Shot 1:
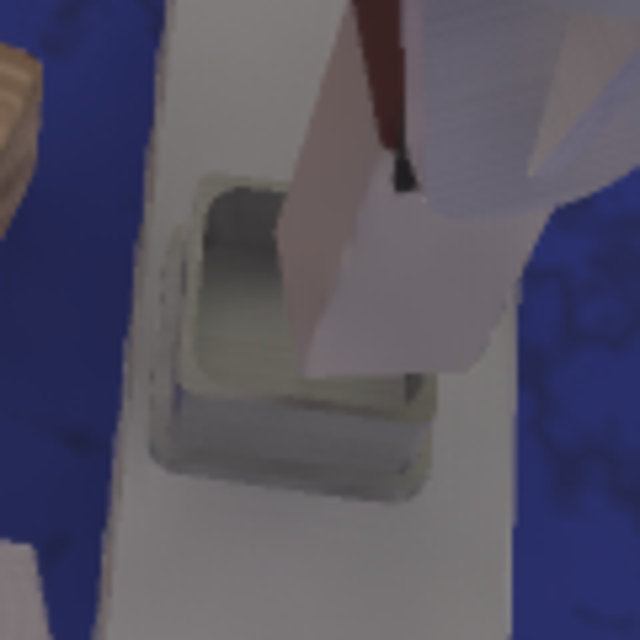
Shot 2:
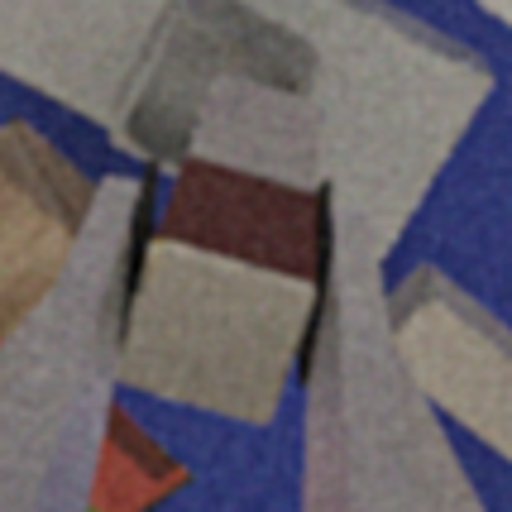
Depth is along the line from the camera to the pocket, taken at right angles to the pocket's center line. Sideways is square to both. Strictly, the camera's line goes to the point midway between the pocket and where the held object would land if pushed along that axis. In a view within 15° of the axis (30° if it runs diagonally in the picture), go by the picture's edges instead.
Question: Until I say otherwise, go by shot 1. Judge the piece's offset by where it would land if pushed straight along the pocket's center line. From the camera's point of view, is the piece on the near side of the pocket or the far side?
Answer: The near side.

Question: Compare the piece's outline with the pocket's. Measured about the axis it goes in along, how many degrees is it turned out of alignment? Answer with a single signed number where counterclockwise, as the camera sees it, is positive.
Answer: +12 degrees

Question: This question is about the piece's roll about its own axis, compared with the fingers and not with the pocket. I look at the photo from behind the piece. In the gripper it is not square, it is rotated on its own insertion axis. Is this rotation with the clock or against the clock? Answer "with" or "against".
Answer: with

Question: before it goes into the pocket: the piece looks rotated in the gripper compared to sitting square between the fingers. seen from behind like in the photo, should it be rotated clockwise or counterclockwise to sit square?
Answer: counterclockwise

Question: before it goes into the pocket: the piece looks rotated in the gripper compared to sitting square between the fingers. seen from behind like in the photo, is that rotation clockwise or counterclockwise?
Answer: clockwise

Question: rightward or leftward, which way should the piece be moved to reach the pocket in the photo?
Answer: leftward

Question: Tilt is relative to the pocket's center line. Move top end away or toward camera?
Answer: toward

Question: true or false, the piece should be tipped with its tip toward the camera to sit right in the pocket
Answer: false

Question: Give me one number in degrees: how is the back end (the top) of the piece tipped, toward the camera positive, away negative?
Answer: -3°
